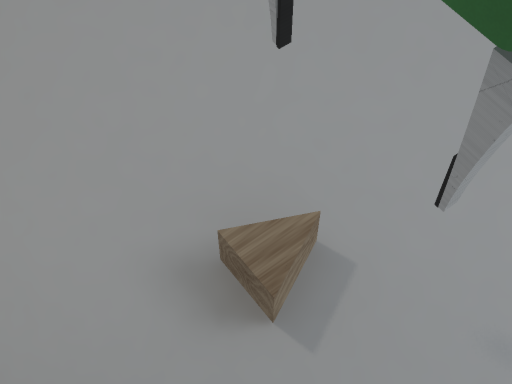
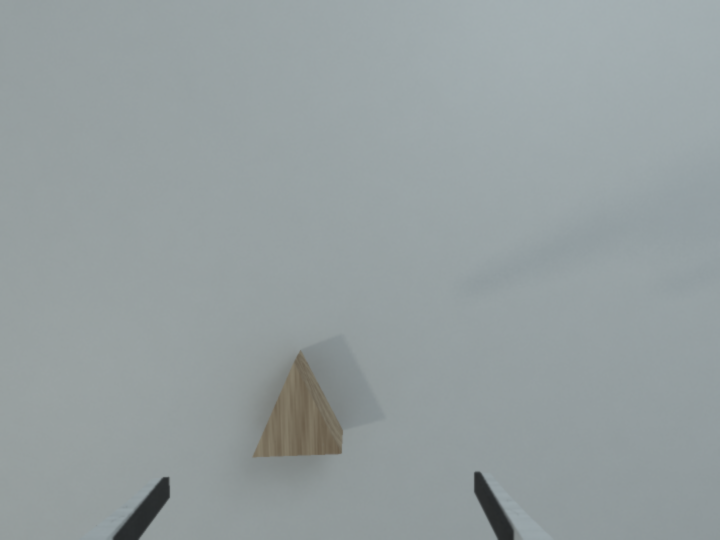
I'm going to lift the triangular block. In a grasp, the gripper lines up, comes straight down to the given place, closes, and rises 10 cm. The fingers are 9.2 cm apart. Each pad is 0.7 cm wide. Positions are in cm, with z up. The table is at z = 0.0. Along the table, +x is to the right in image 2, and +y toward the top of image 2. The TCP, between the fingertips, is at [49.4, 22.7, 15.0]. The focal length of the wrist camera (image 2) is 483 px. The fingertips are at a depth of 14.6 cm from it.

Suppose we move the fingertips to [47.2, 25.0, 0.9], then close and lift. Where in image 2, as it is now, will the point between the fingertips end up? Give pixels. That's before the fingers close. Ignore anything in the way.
[299, 331]

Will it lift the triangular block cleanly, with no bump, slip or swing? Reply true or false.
false

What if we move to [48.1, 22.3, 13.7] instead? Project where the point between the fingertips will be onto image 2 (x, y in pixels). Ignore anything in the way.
[284, 476]

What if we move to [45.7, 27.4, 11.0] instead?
[230, 313]

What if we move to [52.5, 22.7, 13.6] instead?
[418, 463]

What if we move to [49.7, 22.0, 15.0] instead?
[331, 504]

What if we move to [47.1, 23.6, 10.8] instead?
[268, 408]

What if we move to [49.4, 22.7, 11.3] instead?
[328, 437]

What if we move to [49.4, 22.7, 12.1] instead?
[327, 446]
